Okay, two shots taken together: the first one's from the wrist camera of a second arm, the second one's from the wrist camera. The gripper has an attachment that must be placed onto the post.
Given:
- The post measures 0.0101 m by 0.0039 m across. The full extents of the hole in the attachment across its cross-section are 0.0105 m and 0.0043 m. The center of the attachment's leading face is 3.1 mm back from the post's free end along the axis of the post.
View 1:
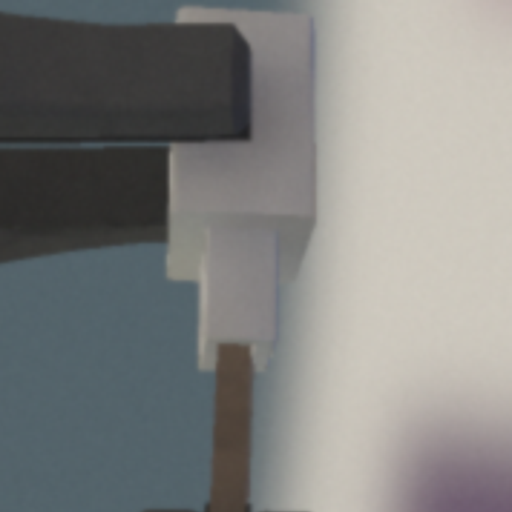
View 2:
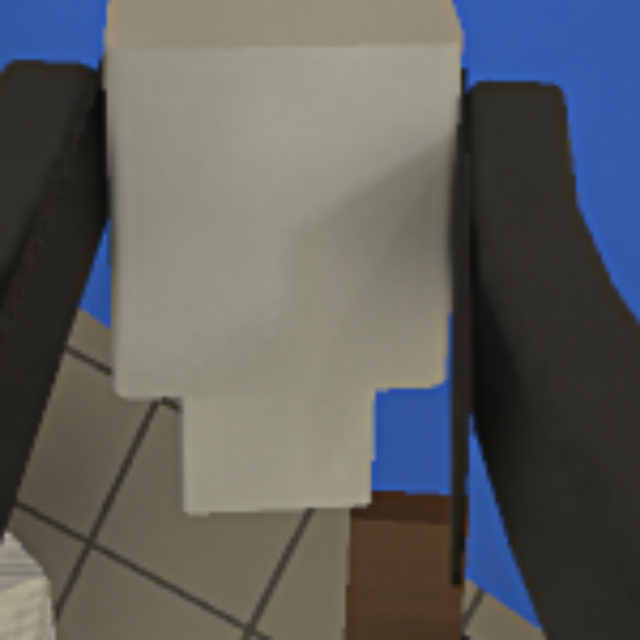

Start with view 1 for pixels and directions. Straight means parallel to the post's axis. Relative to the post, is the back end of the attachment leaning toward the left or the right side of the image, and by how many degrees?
Toward the left side, 2 degrees
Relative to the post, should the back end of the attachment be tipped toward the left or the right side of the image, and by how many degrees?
Toward the right side, 2 degrees
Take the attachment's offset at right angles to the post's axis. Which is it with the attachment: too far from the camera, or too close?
Too far from the camera, 11.6 mm.
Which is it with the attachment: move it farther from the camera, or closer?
Move it closer to the camera, 11.6 mm.
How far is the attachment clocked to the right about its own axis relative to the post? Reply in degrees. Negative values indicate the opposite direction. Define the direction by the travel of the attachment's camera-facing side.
8
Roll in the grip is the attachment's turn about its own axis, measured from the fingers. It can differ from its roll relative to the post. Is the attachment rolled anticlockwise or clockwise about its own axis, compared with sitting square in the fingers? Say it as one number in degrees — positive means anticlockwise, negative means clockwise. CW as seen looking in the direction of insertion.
8
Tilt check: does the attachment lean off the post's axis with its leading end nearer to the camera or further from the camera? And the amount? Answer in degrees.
Nearer, 1 degree
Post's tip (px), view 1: (236, 355)
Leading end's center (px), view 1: (236, 356)
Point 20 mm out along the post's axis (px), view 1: (242, 205)
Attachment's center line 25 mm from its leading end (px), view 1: (238, 184)
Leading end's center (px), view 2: (274, 474)
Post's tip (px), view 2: (410, 507)
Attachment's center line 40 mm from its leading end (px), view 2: (279, 48)
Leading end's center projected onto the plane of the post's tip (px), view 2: (273, 504)
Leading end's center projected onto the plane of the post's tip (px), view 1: (235, 378)
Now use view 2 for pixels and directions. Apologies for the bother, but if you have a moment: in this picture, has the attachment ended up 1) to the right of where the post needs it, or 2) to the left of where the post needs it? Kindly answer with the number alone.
2
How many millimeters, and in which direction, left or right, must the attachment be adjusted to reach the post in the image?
11.6 mm, right
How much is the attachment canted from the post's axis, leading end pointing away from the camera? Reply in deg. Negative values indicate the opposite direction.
2
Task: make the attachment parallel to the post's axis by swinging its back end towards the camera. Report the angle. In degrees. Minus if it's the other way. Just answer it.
-2
